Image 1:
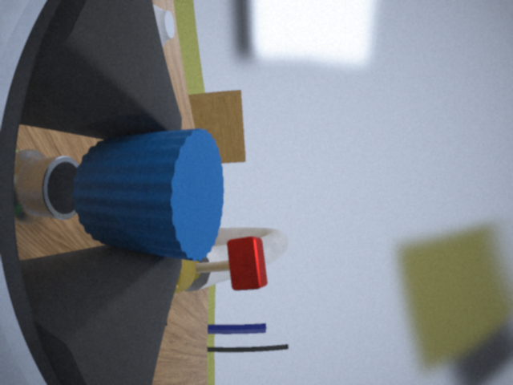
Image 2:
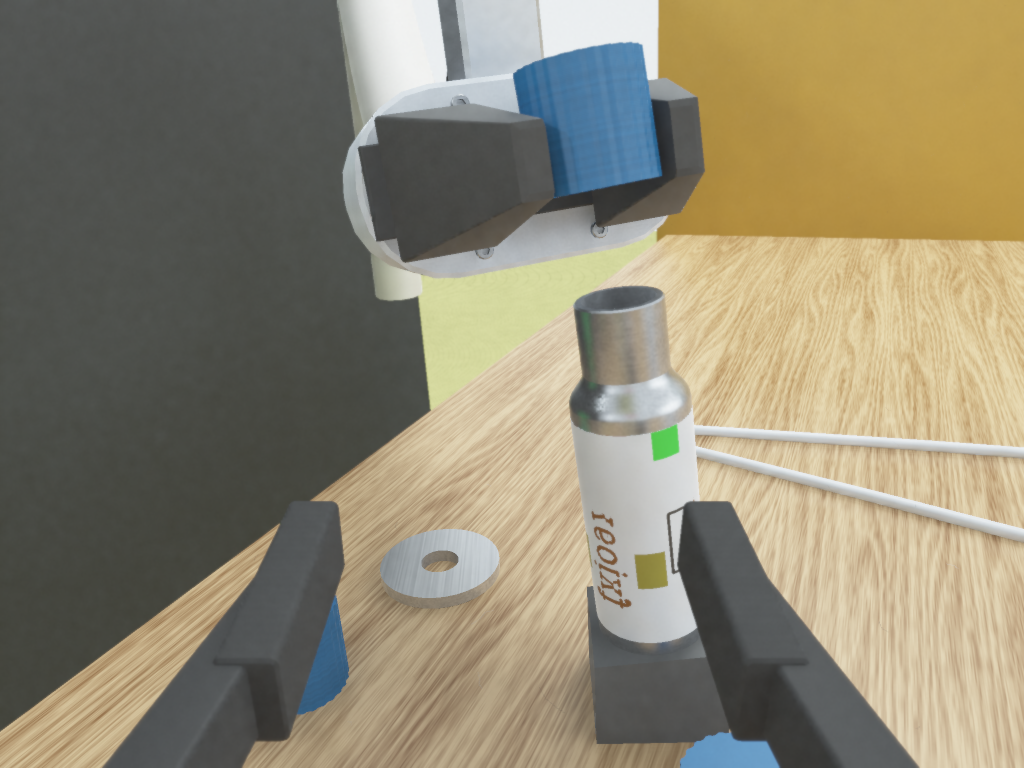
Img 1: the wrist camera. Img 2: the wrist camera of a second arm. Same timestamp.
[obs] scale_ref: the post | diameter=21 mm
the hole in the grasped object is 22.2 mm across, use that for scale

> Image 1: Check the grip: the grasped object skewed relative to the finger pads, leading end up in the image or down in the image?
up
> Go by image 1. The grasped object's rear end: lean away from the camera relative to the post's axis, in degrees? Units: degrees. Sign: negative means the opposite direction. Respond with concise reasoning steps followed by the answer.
If it were straight, the grasped object would be seen about 53° from end-on
It's seen about 45° from end-on
Its rear end leans 53 - 45 = 8° toward the camera, so its leading end points away from the camera
=> -8
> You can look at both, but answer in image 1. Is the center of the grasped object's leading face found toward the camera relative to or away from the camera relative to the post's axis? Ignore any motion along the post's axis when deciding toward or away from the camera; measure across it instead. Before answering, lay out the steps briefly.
Image 1: leading end at (113, 191), post at (66, 188)
Image 2: leading end at (598, 188), post at (618, 297)
Let g be the gap along the axis, d the offset away from image 1's camera, and s the offset downward in image 1
s ≈ 0.5 mm
In image 1 it looks 13.5 mm out along the axis: 0.66 g + 0.75 d = 13.5
In image 2 it looks 24.4 mm out along the axis: 0.96 g - 0.24 d - 0.1 s = 24.4
Solving: g = 24.6 mm, d = -3.6 mm
=> toward
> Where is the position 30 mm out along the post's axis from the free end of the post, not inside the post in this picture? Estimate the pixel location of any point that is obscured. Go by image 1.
(137, 190)
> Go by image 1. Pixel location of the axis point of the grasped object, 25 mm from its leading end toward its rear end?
(196, 194)
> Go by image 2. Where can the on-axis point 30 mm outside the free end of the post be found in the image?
(604, 163)
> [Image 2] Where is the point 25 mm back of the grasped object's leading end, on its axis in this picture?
(578, 70)
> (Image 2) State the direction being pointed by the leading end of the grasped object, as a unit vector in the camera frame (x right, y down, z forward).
[0.19, 0.96, 0.22]
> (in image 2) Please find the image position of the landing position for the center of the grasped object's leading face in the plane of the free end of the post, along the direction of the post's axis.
(610, 295)
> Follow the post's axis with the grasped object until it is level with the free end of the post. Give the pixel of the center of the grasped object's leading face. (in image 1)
(58, 189)
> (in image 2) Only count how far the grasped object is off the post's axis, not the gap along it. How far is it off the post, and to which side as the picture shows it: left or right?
1.8 mm to the left
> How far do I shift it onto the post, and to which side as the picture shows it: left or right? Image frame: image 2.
1.8 mm to the right
